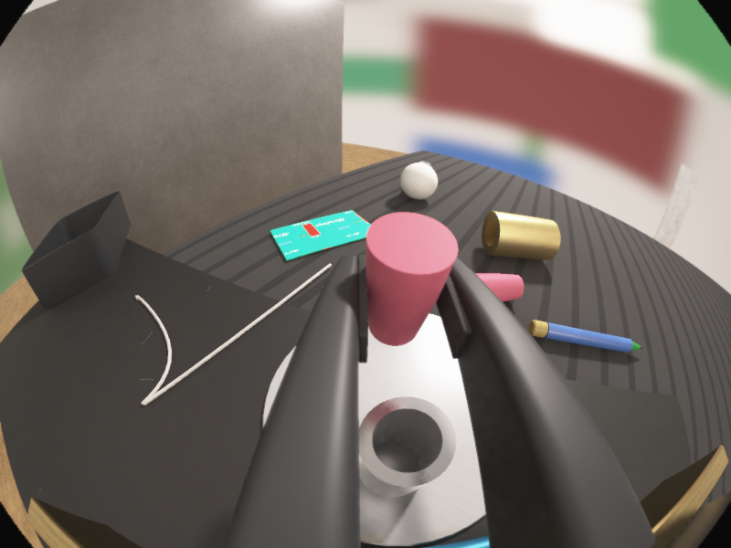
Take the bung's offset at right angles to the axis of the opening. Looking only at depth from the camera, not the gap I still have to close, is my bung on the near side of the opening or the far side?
It's on the far side.
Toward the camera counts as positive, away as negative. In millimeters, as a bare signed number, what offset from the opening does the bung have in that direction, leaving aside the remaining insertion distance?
-31.7
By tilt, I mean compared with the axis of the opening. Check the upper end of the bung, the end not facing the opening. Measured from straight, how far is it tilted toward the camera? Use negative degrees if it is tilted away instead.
9.5°
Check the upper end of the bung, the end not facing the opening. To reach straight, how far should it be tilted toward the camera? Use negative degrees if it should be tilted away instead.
-9.5°
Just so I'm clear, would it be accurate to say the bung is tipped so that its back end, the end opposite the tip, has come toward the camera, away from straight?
Yes
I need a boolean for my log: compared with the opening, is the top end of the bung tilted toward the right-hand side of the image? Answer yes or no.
yes
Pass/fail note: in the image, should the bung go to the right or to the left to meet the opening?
To the right
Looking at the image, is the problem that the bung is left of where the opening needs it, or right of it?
It's left of it.
